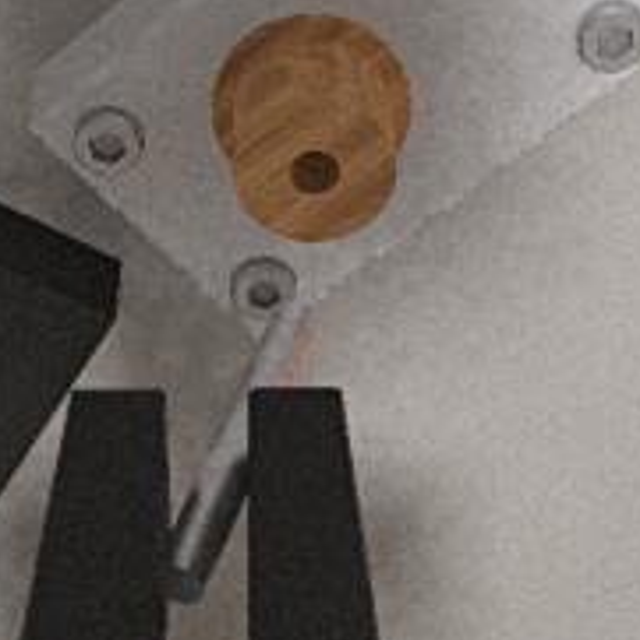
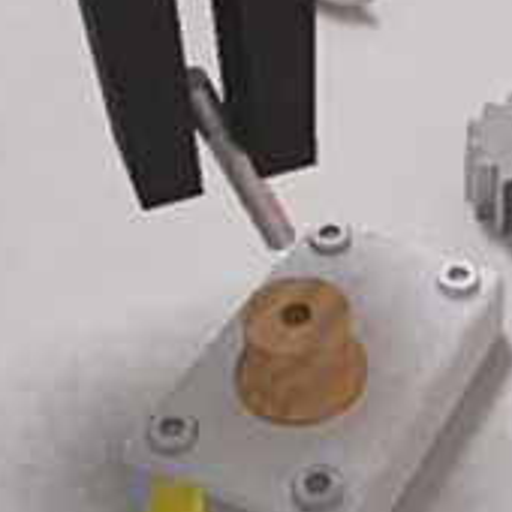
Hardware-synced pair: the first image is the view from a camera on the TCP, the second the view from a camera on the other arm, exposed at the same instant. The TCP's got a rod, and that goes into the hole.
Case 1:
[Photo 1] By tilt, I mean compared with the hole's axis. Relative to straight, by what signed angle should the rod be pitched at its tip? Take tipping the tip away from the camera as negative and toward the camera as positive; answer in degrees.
-4°

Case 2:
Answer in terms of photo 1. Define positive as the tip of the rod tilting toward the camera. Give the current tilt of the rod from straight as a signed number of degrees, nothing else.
4

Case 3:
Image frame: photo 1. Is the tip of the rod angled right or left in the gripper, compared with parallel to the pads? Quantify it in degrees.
Right, 17°

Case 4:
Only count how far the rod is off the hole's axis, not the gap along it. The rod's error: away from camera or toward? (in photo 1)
Away from the camera.

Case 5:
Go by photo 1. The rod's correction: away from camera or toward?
Toward the camera.

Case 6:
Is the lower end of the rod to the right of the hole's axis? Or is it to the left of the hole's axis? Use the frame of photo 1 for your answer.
Left

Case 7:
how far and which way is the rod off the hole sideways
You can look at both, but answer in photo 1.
2.2 mm left

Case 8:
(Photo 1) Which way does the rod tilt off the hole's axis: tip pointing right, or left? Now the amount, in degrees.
Right, 17°

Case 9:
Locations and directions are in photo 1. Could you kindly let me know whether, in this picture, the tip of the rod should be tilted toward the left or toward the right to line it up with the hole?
The tip should be tilted toward the left.
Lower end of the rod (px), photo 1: (294, 324)
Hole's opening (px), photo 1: (314, 173)
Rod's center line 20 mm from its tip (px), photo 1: (221, 487)
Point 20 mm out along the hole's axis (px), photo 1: (320, 301)
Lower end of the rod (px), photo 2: (280, 237)
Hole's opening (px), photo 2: (296, 314)
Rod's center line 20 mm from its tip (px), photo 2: (223, 139)
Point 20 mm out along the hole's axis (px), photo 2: (285, 204)
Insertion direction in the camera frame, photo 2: [-0.04, 0.79, 0.61]
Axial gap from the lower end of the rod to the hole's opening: 18.0 mm
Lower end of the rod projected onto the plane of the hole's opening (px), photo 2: (290, 336)
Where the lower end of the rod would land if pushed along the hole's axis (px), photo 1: (291, 207)
